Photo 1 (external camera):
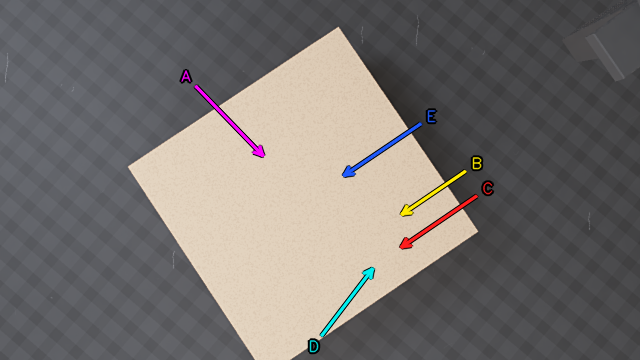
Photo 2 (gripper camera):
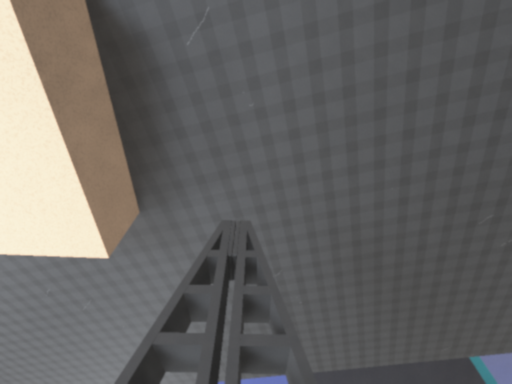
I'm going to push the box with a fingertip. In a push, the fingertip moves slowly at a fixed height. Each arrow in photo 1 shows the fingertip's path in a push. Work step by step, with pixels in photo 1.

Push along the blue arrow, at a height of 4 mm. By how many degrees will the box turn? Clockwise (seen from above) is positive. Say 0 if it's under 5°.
Center of mass: (304, 198)
Path: (420, 124) to (344, 175)
Looking along the push, its line passes 2 mm left of the center of mass.
That leaves almost no lever to turn it.
Answer: 0
